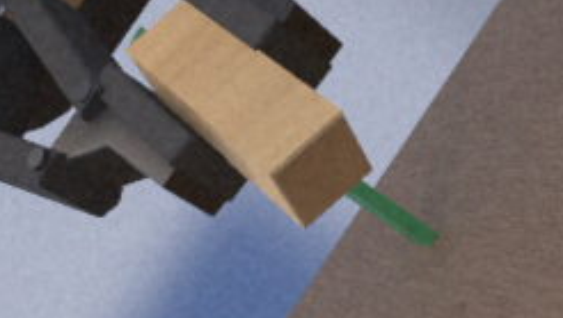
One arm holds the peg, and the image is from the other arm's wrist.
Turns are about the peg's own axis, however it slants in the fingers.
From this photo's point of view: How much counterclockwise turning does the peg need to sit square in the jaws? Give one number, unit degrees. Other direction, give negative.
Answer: 16
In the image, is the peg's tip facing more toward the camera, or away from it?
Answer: Toward
